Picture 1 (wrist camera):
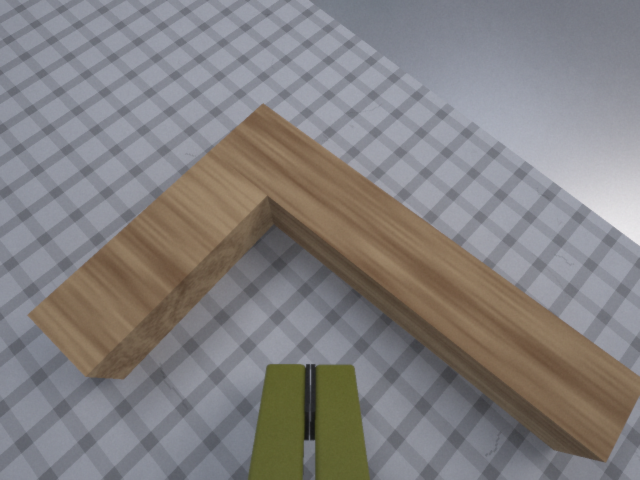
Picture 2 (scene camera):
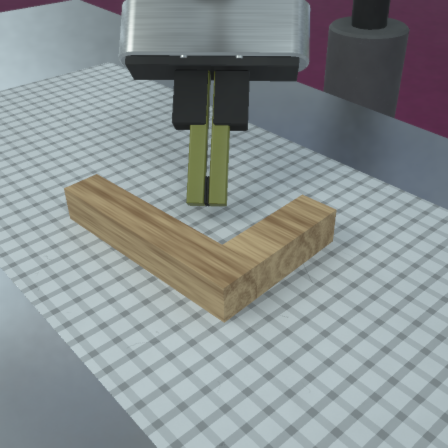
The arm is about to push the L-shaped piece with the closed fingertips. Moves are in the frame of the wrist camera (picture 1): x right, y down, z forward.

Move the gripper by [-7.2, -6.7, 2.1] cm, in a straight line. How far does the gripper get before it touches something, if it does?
About 3.3 cm
